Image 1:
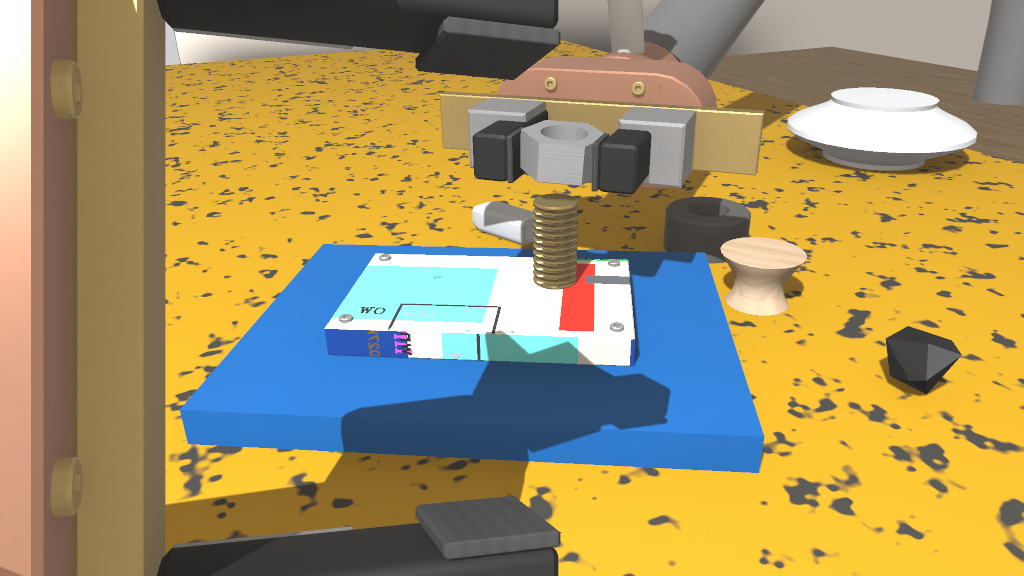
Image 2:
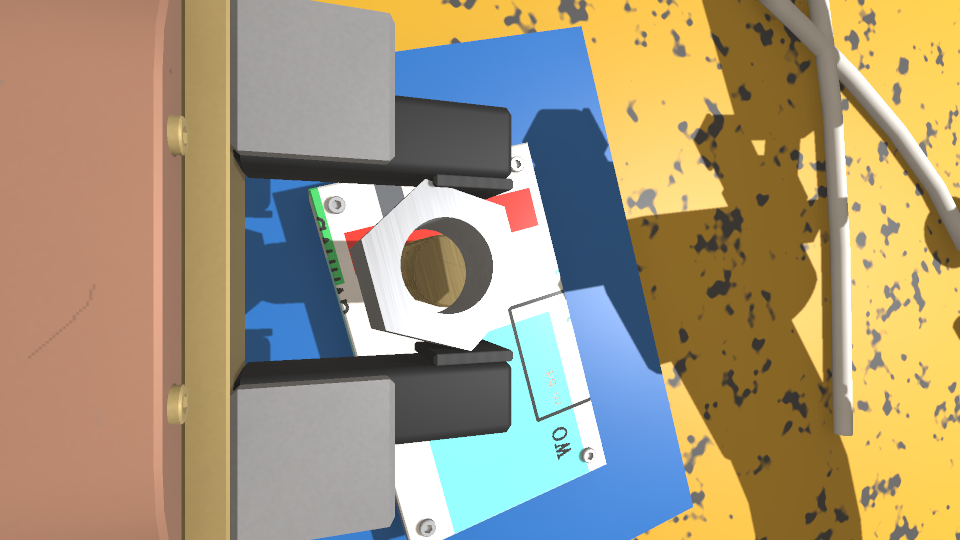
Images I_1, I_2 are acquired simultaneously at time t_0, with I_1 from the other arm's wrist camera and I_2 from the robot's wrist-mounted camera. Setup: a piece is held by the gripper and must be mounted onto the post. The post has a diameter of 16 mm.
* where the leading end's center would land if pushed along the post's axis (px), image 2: (416, 271)
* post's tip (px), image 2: (450, 270)
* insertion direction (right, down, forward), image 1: [0.02, 0.90, 0.43]
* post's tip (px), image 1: (555, 200)
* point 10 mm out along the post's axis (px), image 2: (464, 270)
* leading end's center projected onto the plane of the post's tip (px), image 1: (561, 193)
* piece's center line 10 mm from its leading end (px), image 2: (441, 267)
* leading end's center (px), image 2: (426, 271)

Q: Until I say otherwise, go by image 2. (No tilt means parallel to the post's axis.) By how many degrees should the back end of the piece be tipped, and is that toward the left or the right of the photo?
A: 3°, toward the left.

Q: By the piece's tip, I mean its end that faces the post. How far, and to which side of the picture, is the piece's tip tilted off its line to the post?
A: 3° to the left
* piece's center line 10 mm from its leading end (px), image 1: (563, 142)
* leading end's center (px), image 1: (561, 170)
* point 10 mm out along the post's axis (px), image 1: (555, 171)

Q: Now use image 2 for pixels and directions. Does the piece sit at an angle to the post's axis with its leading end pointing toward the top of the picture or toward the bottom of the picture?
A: down

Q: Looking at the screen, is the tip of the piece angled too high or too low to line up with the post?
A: Too low
